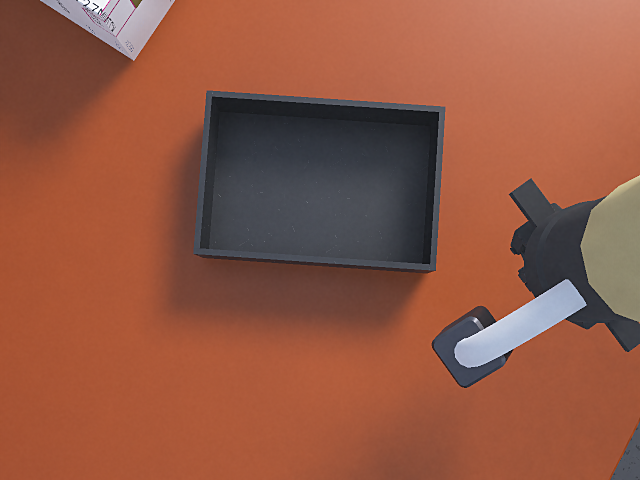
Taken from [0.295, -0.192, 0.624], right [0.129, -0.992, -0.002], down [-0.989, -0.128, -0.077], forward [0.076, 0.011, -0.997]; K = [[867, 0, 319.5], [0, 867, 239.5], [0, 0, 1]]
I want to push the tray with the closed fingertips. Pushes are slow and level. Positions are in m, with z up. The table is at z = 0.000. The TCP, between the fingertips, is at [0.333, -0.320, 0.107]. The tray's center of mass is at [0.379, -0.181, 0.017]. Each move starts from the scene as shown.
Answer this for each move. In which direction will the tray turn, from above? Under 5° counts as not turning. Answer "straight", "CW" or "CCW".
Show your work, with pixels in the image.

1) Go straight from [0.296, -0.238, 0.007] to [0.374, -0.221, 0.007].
Center of mass: [320, 186]
Path: [385, 313] to [375, 201]
Looking along the push, its line passes 0.038 m right of the center of mass.
Pushing on the right turns it counterclockwise.
Answer: CCW

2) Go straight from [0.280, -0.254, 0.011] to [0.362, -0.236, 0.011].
Center of mass: [320, 186]
Path: [405, 338] to [394, 219]
Looking along the push, its line passes 0.050 m right of the center of mass.
Pushing on the right turns it counterclockwise.
Answer: CCW

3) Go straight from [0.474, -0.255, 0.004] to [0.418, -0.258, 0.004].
Center of mass: [320, 186]
Path: [438, 72] to [433, 148]
Looking along the push, its line passes 0.080 m left of the center of mass.
Pushing on the left turns it clockwise.
Answer: CW

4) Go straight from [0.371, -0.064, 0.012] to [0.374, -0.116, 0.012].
Center of mass: [320, 186]
Path: [156, 176] to [229, 181]
The line of the push goes through the center of mass.
That leaves almost no lever to turn it.
Answer: straight

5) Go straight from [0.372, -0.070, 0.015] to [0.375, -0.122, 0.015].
Center of mass: [320, 186]
Path: [163, 176] to [237, 181]
The line of the push goes through the center of mass.
That leaves almost no lever to turn it.
Answer: straight
